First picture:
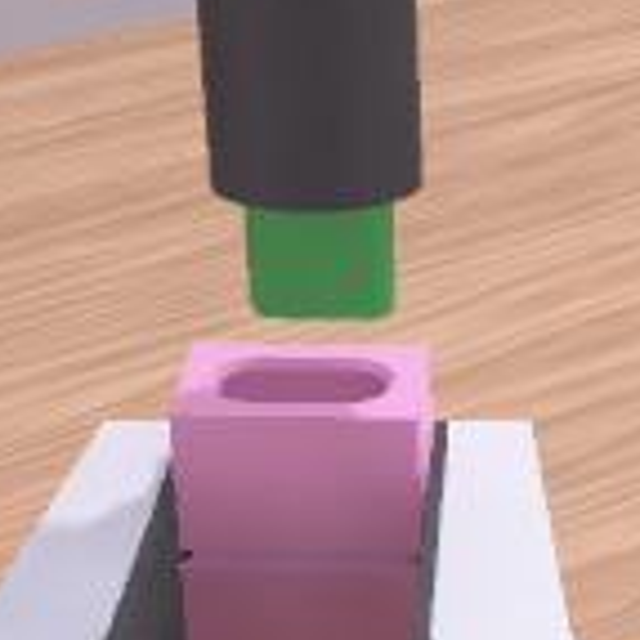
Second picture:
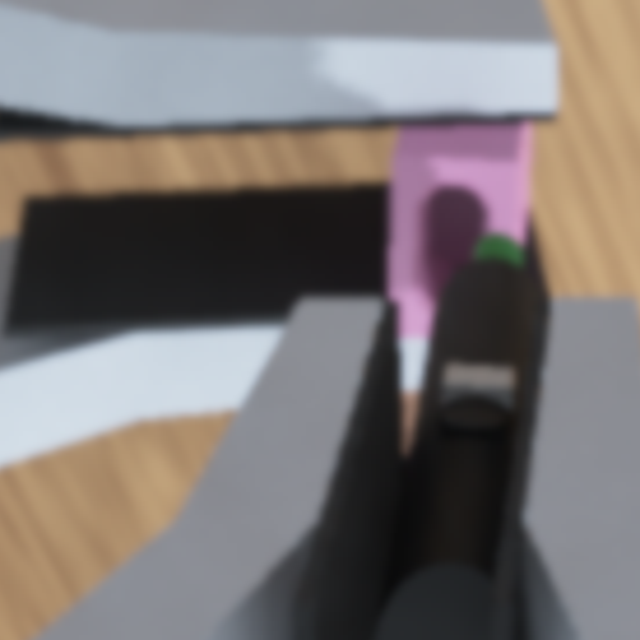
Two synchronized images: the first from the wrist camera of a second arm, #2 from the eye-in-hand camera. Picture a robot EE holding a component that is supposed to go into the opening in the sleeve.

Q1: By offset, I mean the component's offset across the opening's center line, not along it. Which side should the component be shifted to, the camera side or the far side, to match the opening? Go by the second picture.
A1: The camera side, 1 mm.
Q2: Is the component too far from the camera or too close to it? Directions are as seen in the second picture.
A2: Too far from the camera, by 1 mm.
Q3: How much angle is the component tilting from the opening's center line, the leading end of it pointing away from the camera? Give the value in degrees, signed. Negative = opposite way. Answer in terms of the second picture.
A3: 1
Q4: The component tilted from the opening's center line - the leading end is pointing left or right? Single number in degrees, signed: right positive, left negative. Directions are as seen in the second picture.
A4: 0
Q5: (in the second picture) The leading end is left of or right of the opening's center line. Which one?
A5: right
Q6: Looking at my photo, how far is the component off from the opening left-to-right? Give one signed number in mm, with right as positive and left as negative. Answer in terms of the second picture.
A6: +3 mm
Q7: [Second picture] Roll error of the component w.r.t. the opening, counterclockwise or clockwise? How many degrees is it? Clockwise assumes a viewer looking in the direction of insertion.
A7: 1 degree clockwise
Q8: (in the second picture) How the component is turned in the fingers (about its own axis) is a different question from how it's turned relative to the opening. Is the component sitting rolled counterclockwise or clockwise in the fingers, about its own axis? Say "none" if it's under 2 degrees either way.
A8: clockwise
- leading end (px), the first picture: (323,307)
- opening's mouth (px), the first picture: (302,379)
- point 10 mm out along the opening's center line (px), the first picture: (293,219)
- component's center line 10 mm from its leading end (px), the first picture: (314,146)
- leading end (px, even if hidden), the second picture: (496,286)
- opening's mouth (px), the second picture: (452,251)
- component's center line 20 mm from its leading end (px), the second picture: (478,431)
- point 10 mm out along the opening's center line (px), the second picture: (440,318)
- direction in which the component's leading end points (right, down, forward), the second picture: [0.00, -0.41, 0.91]
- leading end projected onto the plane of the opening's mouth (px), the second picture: (499,267)
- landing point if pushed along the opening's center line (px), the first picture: (325,352)
